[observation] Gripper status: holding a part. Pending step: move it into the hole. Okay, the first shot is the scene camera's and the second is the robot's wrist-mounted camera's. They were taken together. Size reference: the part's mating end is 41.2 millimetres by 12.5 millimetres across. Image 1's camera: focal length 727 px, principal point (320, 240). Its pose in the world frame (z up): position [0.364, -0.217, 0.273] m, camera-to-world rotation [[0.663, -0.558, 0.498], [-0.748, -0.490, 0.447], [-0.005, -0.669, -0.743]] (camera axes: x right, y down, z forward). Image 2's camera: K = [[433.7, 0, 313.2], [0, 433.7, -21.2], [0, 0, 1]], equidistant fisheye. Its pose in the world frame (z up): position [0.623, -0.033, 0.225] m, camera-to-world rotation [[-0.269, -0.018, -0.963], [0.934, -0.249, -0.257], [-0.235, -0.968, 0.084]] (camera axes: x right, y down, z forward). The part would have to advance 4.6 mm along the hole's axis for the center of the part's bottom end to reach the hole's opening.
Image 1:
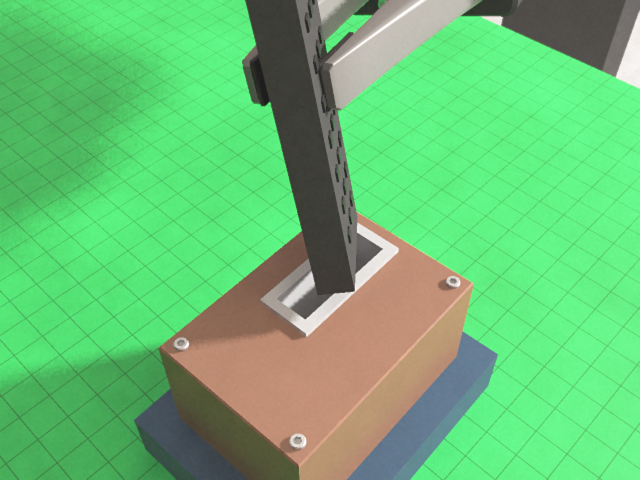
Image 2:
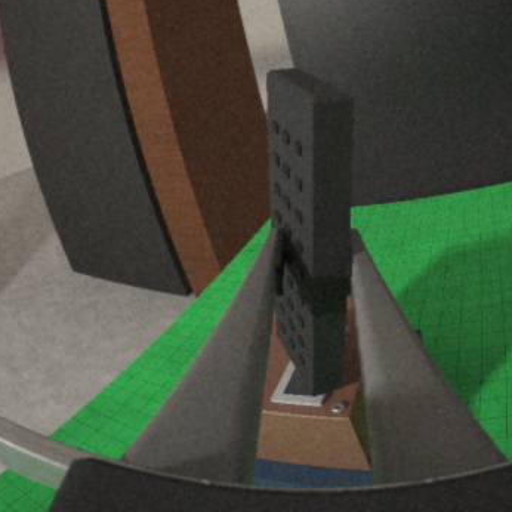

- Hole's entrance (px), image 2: (312, 362)

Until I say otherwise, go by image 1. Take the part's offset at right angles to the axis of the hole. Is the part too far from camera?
Yes

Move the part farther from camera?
No
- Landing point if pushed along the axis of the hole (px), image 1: (339, 265)
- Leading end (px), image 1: (339, 256)
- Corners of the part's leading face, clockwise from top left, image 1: (328, 225), (354, 222), (351, 292), (322, 294)
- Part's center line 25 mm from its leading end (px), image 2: (306, 327)
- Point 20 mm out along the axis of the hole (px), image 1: (331, 234)
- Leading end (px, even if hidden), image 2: (307, 362)

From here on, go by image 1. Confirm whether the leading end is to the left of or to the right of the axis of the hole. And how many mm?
3 mm right

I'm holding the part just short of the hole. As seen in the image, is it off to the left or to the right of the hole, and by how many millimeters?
To the right, 3 mm

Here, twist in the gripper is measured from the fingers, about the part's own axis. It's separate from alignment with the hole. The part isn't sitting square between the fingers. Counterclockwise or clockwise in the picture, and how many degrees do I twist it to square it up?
Clockwise, 23°

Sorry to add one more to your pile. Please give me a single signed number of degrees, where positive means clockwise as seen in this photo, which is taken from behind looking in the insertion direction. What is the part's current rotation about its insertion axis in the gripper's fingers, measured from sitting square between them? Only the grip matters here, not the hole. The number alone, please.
-23
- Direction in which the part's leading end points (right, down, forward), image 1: [0.18, 0.78, 0.60]

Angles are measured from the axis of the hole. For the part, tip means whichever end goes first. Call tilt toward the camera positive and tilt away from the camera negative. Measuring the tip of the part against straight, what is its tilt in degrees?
+10°
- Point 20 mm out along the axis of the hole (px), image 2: (300, 333)
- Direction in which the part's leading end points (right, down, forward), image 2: [0.00, 1.00, 0.00]

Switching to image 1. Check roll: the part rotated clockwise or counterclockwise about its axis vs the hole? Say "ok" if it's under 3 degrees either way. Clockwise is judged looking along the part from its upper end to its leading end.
Counterclockwise

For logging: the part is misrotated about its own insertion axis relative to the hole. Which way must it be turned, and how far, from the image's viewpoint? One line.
clockwise 39 degrees
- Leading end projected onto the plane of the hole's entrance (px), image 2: (309, 369)
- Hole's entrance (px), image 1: (331, 273)
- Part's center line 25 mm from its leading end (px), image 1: (327, 199)

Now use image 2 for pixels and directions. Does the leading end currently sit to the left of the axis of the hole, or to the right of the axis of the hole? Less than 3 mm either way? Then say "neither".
neither

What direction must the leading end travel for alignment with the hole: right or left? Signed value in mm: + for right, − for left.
2
